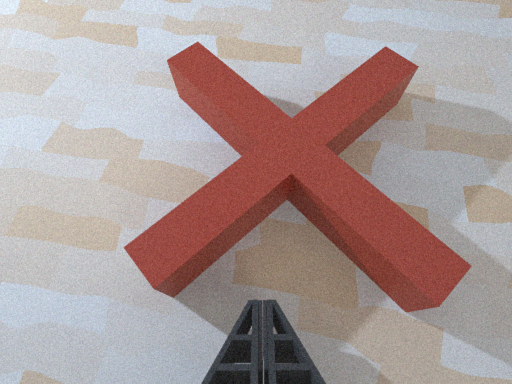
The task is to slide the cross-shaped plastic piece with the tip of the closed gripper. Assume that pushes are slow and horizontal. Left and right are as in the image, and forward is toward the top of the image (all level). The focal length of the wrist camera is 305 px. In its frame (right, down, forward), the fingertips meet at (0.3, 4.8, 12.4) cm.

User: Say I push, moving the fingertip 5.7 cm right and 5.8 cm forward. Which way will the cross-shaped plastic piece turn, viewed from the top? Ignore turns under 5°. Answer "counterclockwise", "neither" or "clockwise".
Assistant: counterclockwise

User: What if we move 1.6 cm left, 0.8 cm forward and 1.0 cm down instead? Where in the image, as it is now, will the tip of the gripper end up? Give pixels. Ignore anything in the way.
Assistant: (225, 292)
